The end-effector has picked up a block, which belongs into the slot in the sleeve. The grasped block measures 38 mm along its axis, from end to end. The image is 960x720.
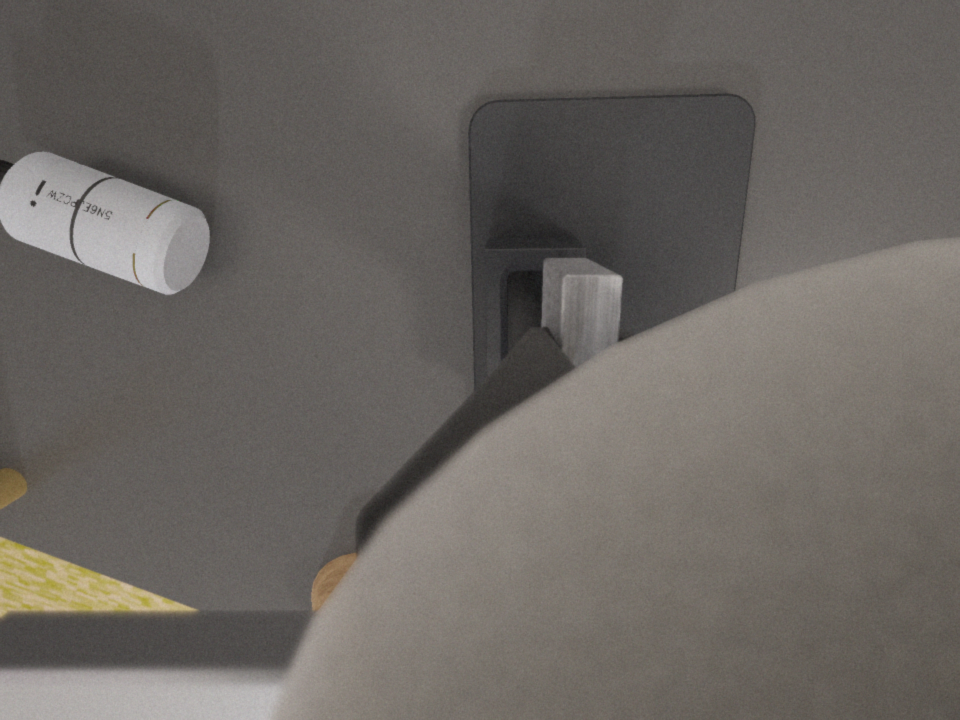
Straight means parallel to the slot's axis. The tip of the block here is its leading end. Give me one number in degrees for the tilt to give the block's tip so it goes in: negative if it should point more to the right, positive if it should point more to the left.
-3.9°
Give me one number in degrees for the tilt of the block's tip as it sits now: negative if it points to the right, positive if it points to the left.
+3.9°
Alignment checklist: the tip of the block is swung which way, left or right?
left
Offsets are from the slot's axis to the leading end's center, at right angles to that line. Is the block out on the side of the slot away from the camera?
No
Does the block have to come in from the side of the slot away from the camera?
No
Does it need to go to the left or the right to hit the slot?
left
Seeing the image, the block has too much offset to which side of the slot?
The right
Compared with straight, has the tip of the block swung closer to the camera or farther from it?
farther
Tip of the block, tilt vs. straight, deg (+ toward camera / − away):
-1.8°
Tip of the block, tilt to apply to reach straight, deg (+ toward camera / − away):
1.8°
